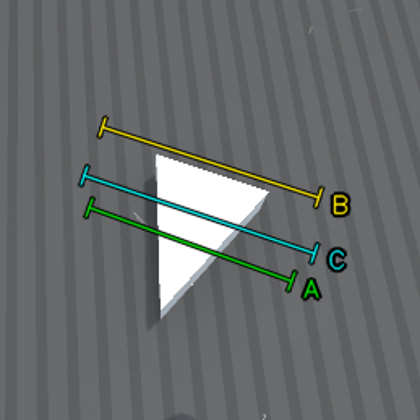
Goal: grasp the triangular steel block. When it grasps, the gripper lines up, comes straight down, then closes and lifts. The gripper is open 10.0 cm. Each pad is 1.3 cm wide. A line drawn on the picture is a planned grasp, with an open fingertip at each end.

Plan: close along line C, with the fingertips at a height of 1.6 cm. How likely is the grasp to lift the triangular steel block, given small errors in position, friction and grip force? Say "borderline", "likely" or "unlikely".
likely
